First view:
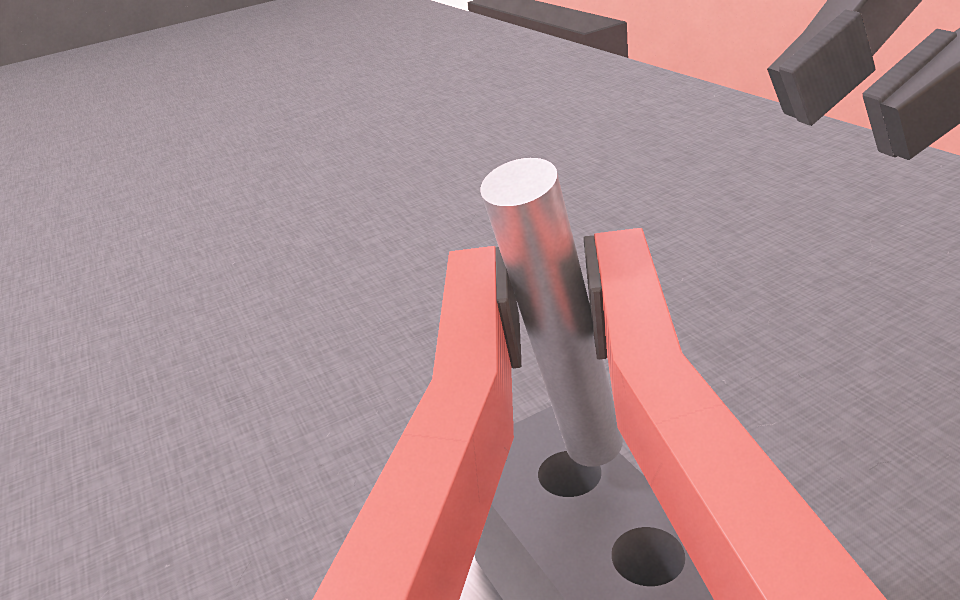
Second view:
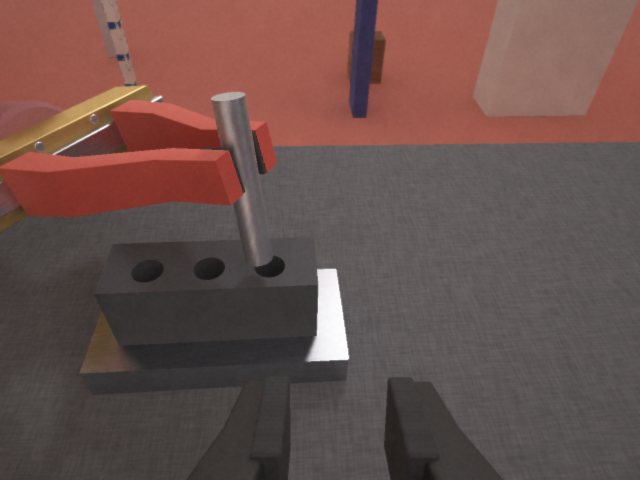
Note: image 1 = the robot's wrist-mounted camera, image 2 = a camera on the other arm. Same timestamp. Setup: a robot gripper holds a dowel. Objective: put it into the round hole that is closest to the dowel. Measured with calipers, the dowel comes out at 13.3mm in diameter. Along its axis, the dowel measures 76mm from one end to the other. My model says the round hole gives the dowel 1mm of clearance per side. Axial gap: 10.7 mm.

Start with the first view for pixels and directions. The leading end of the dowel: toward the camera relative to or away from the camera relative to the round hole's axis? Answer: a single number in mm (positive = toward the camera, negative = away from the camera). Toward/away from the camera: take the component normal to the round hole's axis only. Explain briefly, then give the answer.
The first view: leading end at (594, 442), round hole at (569, 473)
The second view: leading end at (259, 258), round hole at (269, 266)
Let g be the gap along the axis, d the offset away from the first view's camera, and s the offset to the right in the first view
s ≈ 6.5 mm
In the first view it looks 6.5 mm out along the axis: 0.7 g + 0.71 d - 0.02 s = 6.5
In the second view it looks 4.1 mm out along the axis: 0.7 g - 0.4 d - 0.59 s = 4.1
Solving: g = 10.7 mm, d = -1.2 mm
So: 1.2

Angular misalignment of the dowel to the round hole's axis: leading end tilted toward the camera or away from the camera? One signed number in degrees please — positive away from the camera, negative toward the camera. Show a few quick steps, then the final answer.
If it were straight, the dowel would be seen about 47° from end-on
It's seen about 36° from end-on
Its top leans 47 - 36 = 11° toward the camera, so its leading end points away from the camera
So: 11
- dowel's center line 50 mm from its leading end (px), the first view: (549, 289)
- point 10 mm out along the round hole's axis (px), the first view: (566, 442)
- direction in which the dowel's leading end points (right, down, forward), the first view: [0.27, 0.70, 0.66]
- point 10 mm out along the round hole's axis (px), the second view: (268, 251)
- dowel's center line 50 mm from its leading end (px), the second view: (240, 158)
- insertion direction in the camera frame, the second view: [-0.02, 0.74, 0.68]
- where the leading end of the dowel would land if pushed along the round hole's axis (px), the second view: (260, 273)
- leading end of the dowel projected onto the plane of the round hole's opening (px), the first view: (596, 474)
